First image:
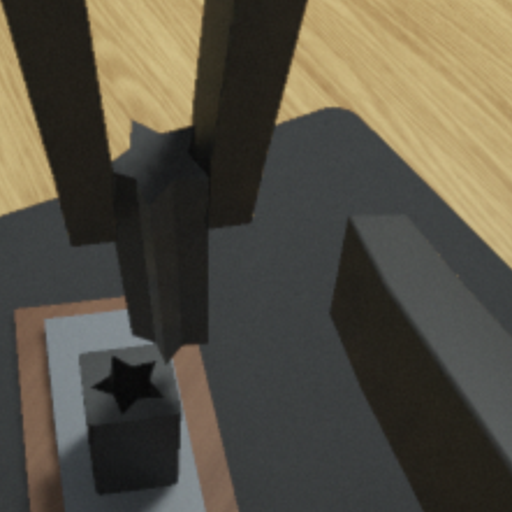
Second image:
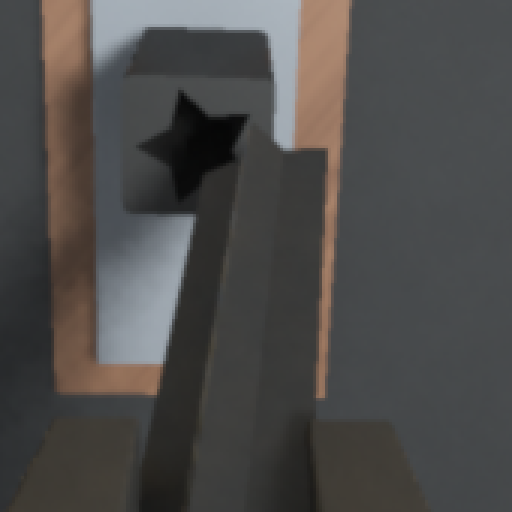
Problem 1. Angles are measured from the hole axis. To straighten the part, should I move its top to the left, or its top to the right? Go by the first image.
Top to the right

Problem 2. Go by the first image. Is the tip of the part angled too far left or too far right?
Too far right

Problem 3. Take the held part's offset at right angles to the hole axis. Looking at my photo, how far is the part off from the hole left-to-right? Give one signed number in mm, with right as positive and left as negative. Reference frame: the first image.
+12 mm

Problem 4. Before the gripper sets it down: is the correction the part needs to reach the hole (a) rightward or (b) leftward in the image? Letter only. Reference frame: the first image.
b

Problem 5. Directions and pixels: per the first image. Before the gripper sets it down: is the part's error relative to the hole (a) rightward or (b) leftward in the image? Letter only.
a

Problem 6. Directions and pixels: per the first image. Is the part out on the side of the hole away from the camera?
Yes

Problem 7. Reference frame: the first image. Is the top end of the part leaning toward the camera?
Yes

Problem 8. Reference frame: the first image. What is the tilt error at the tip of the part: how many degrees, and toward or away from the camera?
14° away from the camera
